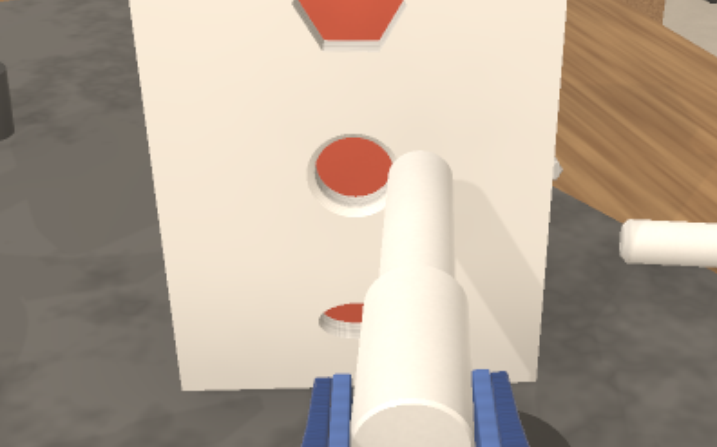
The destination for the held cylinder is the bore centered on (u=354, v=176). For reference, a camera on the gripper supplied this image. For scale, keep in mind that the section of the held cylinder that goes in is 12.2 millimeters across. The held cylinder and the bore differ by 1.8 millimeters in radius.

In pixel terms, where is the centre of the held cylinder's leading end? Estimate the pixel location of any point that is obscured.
x=420, y=175
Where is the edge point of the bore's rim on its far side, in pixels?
x=355, y=210
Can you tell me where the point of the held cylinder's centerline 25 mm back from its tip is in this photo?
x=418, y=242
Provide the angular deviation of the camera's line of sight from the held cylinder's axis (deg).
27 deg
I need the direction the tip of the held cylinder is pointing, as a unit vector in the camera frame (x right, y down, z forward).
[-0.06, -0.51, 0.86]
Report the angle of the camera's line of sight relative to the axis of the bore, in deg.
27 deg
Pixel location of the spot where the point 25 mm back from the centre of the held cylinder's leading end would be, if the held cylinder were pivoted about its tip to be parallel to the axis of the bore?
x=425, y=243
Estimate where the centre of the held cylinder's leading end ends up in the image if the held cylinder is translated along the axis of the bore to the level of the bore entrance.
x=418, y=148
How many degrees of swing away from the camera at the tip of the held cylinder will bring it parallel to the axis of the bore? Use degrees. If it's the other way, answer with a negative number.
0
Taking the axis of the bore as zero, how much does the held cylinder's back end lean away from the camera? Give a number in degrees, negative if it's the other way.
0
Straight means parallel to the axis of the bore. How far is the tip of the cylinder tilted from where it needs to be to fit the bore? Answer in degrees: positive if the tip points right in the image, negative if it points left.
+3°
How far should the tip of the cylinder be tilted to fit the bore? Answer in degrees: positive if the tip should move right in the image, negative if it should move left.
-3°
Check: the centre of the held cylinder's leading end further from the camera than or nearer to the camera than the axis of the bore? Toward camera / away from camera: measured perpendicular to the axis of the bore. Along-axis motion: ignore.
Nearer
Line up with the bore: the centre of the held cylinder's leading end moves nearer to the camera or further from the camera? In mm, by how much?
Further, 6 mm
